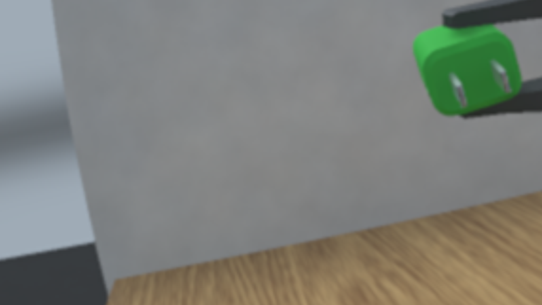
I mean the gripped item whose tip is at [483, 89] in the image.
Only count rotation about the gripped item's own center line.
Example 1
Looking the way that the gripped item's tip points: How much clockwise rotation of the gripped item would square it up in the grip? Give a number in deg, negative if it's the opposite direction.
-12
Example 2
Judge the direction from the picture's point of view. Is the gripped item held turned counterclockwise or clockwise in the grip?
counterclockwise
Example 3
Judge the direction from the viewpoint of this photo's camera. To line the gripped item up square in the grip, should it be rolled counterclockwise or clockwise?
clockwise
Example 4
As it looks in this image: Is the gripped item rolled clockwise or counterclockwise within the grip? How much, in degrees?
counterclockwise, 12 degrees
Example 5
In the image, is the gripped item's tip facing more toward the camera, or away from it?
toward
